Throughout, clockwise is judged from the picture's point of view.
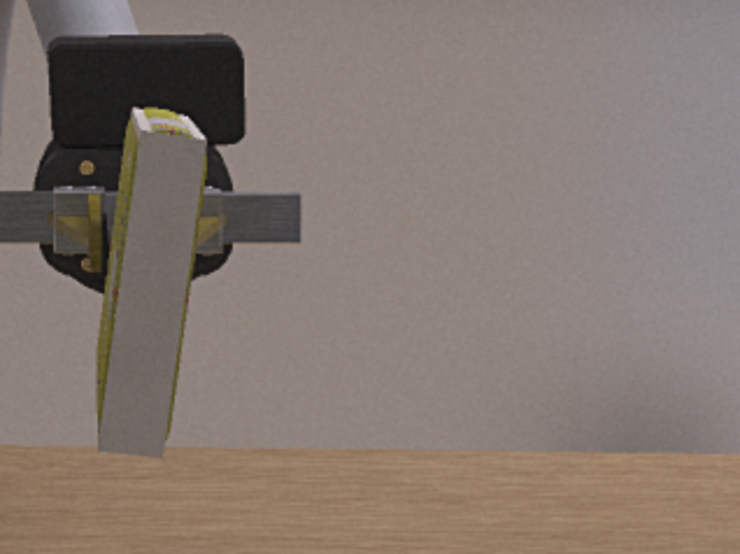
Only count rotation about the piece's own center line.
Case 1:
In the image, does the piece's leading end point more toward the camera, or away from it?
Toward
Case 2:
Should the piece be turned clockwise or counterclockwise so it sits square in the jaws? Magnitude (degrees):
8.2° counterclockwise
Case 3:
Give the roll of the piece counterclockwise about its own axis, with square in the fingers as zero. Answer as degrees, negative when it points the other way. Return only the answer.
-8.2
